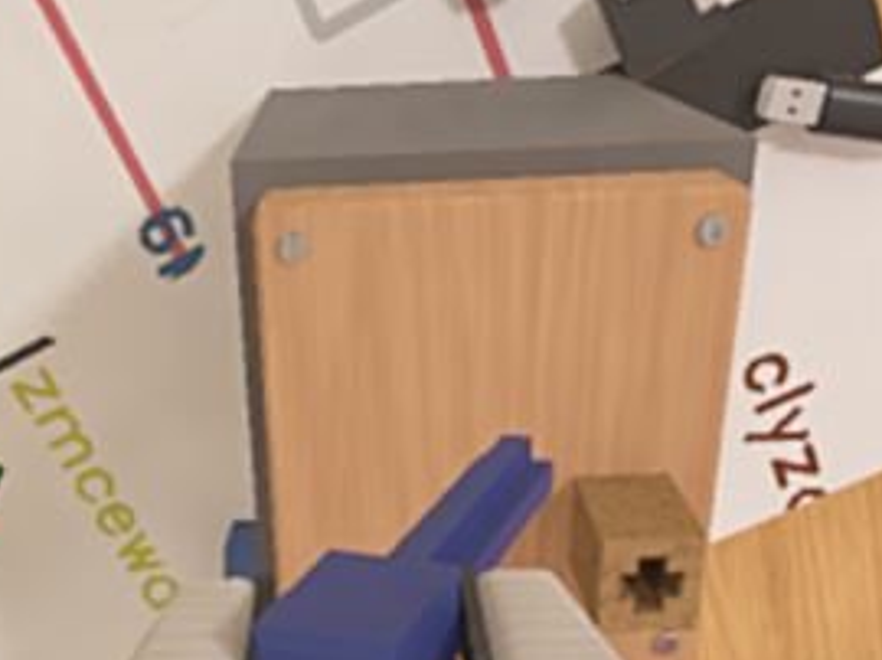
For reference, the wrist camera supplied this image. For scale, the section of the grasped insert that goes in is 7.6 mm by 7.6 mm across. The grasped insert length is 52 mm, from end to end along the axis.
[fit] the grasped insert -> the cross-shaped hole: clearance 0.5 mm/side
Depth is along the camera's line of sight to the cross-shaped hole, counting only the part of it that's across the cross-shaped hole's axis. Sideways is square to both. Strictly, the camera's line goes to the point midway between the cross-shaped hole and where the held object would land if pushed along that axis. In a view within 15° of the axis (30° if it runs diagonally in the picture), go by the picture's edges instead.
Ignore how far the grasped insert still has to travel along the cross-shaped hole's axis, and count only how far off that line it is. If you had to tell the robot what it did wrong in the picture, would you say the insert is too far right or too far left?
I'd say it's too far left.
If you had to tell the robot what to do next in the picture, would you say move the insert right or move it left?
I'd say move it right.
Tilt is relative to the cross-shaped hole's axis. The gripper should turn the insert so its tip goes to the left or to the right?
So the tip goes to the left.
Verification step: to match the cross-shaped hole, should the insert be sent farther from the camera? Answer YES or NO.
YES
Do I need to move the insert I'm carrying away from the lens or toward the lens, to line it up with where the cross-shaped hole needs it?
I need to move it away from the lens.
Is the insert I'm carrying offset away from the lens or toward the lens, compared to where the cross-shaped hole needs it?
It's offset toward the lens.
